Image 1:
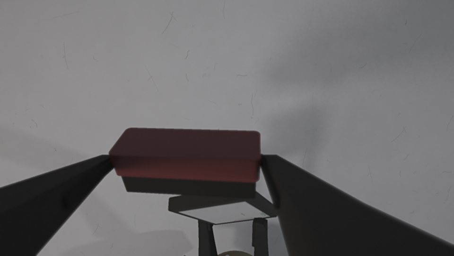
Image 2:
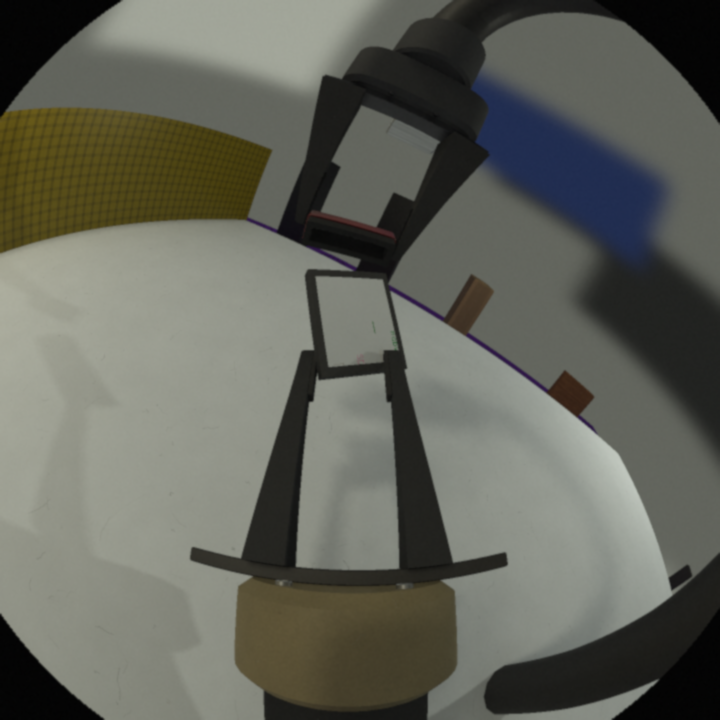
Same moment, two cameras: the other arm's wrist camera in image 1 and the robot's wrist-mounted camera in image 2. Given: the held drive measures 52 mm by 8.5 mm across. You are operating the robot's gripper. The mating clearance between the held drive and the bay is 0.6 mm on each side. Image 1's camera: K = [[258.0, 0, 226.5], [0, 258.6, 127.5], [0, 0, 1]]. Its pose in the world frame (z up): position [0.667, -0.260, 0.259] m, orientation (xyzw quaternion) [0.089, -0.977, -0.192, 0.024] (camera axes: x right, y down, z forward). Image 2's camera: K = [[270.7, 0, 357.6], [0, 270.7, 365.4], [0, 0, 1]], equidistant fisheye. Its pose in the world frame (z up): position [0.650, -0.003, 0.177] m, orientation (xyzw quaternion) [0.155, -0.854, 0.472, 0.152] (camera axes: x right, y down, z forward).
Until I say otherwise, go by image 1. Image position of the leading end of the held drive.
[206, 197]
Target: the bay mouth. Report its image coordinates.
[192, 181]
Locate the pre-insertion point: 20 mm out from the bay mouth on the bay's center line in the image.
[197, 208]
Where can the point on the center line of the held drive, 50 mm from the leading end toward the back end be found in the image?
[237, 212]
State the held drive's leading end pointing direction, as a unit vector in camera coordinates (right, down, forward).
[-0.40, -0.44, -0.81]
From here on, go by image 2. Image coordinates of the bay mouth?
[348, 243]
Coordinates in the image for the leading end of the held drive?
[347, 274]
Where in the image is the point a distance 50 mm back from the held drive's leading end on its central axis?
[361, 351]
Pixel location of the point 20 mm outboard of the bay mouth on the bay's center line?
[348, 255]
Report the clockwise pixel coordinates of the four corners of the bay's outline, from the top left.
[311, 227], [388, 248], [383, 260], [308, 240]
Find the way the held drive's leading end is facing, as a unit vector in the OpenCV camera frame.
[-0.17, -0.97, 0.18]
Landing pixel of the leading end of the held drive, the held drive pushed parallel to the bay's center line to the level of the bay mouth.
[348, 258]
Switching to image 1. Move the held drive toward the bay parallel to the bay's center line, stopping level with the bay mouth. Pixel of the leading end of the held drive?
[202, 166]
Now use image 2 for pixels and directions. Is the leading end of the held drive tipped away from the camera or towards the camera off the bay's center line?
towards
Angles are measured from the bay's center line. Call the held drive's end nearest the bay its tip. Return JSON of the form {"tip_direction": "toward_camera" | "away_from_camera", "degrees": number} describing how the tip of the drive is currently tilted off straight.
{"tip_direction": "toward_camera", "degrees": 32}
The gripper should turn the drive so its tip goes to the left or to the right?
So the tip goes to the right.
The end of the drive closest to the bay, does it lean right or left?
It leans left.
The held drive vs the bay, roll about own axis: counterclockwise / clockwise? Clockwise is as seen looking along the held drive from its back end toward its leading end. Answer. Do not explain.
clockwise
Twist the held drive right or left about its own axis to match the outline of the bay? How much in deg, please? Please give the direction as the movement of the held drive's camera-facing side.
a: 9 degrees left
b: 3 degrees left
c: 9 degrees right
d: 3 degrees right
b
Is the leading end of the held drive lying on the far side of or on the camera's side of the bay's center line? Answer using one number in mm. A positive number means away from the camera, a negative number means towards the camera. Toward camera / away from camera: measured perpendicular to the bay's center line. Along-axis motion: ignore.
+11
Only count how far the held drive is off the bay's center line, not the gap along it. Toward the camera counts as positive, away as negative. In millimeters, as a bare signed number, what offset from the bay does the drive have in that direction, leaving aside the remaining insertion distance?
-11
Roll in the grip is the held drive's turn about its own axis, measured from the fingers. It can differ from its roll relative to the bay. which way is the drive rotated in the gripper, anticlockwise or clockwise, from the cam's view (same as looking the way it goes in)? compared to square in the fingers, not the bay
clockwise
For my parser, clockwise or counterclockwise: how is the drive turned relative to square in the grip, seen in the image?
clockwise
